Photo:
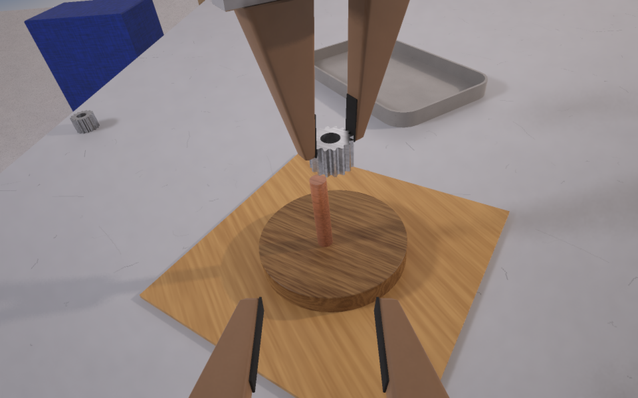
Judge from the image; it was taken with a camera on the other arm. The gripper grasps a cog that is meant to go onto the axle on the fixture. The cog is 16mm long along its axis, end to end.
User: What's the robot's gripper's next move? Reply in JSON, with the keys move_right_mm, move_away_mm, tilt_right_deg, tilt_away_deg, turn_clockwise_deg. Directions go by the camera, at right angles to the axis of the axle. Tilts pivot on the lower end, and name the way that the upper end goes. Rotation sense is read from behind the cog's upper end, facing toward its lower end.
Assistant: {"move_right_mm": -8.5, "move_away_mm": -0.1, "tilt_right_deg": -1, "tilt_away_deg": 0, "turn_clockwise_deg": 0}

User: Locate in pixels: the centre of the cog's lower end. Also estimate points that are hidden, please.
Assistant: (331,164)

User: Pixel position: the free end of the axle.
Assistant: (317,179)

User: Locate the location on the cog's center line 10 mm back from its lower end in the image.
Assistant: (331,148)

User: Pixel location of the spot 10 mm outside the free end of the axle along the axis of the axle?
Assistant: (316,164)

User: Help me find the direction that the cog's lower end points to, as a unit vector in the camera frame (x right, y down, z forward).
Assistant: [0.07, 0.76, 0.64]

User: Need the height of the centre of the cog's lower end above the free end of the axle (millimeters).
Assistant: 9.3

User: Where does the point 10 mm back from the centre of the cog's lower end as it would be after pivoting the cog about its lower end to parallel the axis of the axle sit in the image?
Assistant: (330,148)

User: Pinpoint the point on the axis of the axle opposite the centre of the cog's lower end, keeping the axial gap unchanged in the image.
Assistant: (316,165)

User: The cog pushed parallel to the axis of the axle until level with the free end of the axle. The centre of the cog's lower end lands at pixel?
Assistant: (333,177)
